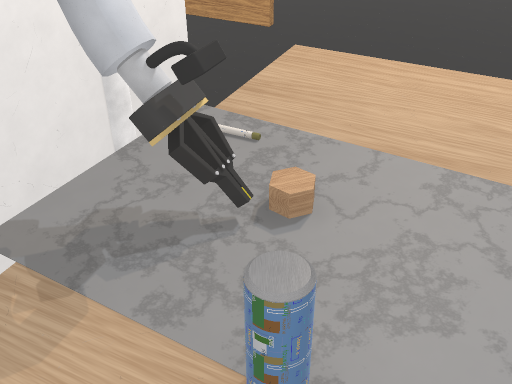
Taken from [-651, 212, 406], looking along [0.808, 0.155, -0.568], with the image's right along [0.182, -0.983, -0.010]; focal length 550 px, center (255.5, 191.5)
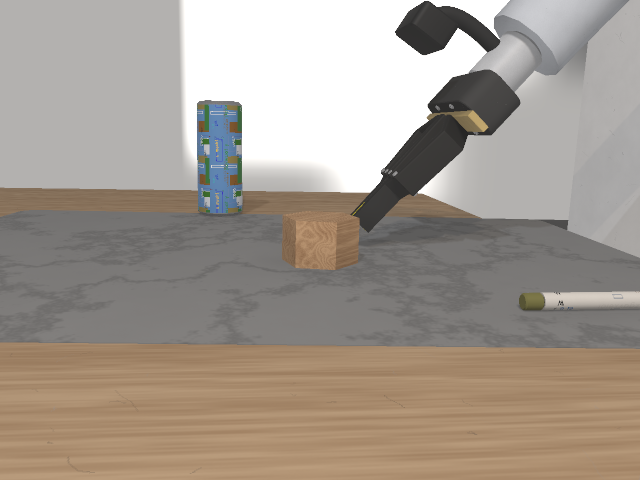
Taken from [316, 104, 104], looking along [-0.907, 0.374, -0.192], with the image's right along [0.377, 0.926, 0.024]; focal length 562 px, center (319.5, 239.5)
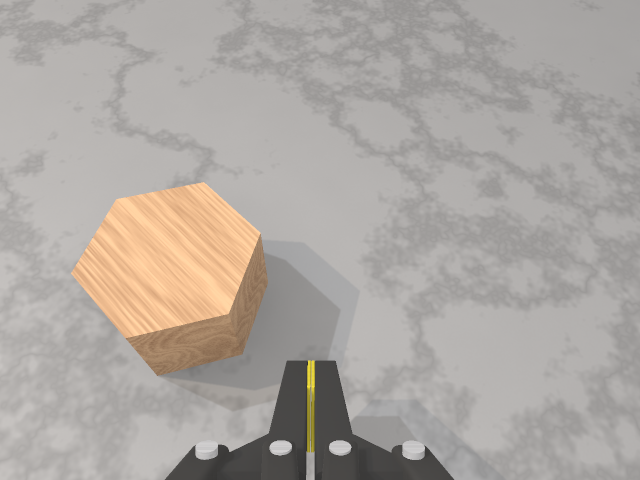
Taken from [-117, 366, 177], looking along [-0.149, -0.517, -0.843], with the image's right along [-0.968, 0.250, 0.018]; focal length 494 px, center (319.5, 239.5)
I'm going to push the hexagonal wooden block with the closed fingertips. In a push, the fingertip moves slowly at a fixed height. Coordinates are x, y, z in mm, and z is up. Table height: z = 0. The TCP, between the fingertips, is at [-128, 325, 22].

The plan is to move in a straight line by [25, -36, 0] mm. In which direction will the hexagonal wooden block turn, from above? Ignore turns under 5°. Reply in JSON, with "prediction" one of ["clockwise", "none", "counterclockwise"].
{"prediction": "none"}

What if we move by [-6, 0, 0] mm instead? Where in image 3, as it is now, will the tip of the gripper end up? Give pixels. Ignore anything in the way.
[330, 385]

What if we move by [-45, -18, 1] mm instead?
[426, 305]
